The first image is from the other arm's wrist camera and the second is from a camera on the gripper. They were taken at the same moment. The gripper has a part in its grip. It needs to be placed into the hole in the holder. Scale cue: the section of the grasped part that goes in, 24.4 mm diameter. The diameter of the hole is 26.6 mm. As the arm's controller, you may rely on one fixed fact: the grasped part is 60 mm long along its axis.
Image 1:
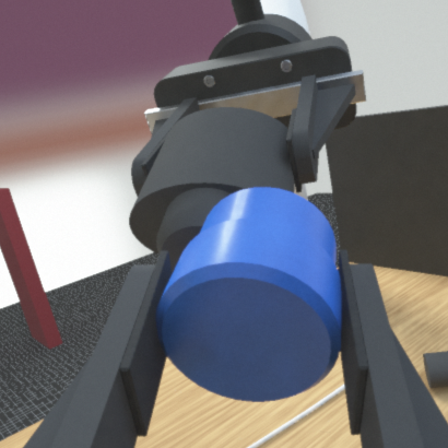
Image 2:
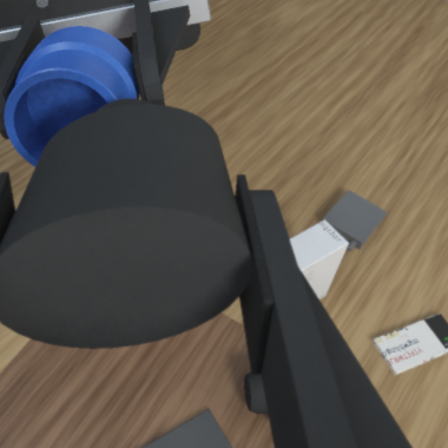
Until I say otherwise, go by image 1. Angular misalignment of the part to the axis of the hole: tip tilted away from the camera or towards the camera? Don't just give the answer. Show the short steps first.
Tip at [202, 259]
50 mm back along its center line: [227, 161]
If it were straight, that would be at [238, 171]
The difference has a component of 7.1 px towards the camera
At about 2.8 px/mm, that's 7.1 / 2.8 = 2.5 mm
Its back end leans asin(2.5 / 50) = 3° that way, so its tip points away from the camera
Final answer: away

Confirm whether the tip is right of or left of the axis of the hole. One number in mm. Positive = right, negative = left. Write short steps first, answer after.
Tip at [202, 259], hole at [268, 247]
Gap along the axis ≈ 1.1 mm
Pushed straight in, it lands at [201, 262]
Its miss has a component of 59.0 px left
Scale that way ≈ 4.22 px/mm
Offset = 59.0 / 4.22 = 14.0 mm
Final answer: -14.0

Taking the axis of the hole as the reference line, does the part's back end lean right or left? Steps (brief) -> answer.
Tip at [202, 259]
50 mm back along its center line: [227, 161]
If it were straight, that would be at [238, 171]
The difference has a component of 13.6 px left
At about 3.14 px/mm, that's 13.6 / 3.14 = 4.3 mm
Its back end leans asin(4.3 / 50) = 5° that way, so its tip points right
Final answer: left

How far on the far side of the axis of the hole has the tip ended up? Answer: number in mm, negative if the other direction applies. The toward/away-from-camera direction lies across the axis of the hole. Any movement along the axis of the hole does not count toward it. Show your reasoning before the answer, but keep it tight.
Image 1: tip at [202, 259], hole at [268, 247]
Image 2: tip at [131, 138], hole at [65, 126]
Let g be the gap along the axis, d the offset away from image 1's camera, and s the offset to the right in image 1
s ≈ -14.0 mm
In image 1 it looks -6.6 mm out along the axis: 0.56 g - 0.82 d - 0.09 s = -6.6
In image 2 it looks -4.1 mm out along the axis: 0.48 g + 0.51 d + 0.71 s = -4.1
Solving: g = 1.1 mm, d = 10.4 mm
Final answer: 10.4
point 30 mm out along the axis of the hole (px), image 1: [282, 188]
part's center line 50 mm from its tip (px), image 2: [121, 246]
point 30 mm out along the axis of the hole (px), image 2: [38, 189]
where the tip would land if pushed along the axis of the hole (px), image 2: [132, 136]
